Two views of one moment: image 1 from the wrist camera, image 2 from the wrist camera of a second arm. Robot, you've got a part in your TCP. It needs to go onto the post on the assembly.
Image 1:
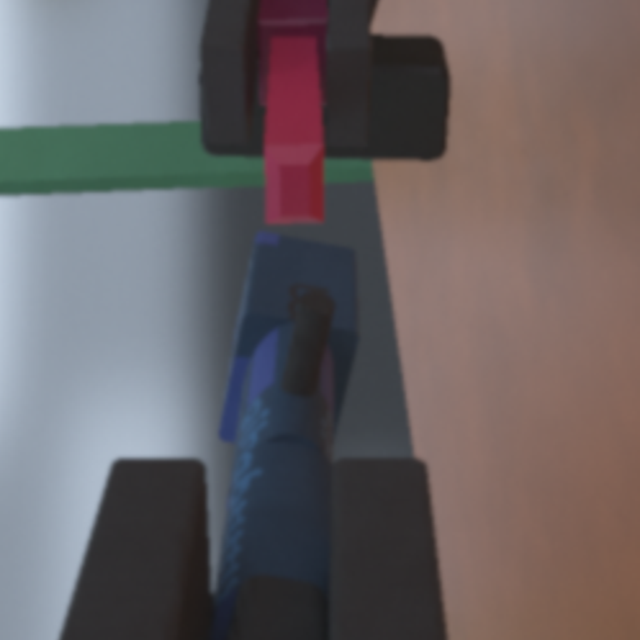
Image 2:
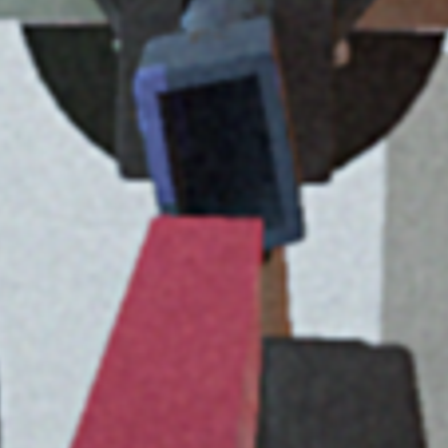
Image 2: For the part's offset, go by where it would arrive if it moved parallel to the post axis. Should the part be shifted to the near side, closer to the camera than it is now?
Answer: No
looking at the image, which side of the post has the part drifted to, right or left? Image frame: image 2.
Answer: left
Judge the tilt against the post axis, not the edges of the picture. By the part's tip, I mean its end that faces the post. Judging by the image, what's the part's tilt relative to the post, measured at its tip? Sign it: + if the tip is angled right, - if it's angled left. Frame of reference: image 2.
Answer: 2.5°
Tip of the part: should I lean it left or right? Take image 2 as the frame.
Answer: Left.
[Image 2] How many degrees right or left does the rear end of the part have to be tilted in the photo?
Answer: 2.5° right.
